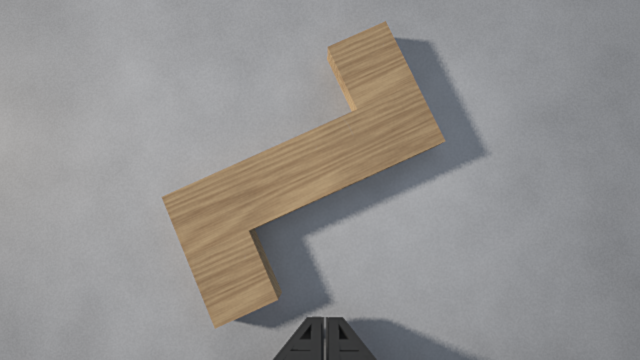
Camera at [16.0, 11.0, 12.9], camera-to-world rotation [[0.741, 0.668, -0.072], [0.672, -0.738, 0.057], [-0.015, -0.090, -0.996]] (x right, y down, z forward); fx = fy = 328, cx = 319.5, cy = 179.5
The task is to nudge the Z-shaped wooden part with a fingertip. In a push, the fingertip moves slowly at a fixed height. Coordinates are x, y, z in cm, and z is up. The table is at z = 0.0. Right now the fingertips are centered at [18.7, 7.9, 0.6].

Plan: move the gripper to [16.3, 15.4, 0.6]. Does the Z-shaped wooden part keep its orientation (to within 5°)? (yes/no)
no
